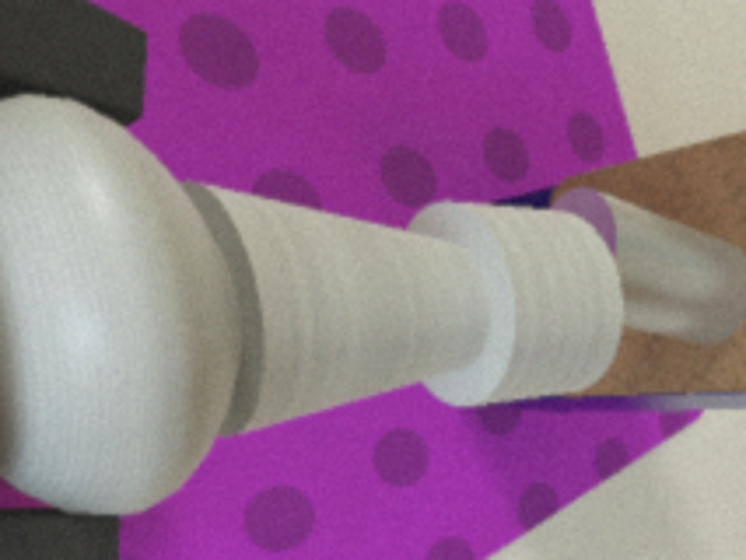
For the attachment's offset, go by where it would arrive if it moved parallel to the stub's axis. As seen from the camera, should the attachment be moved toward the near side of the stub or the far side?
far

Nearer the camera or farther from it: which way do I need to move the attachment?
Farther from it.

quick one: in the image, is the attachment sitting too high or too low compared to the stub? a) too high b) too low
b

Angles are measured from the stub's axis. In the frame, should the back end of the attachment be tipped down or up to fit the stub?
up

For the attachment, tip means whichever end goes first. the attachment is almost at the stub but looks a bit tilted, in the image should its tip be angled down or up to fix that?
its tip should be angled down.

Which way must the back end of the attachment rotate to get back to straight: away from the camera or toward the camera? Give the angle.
Away from the camera, 4°
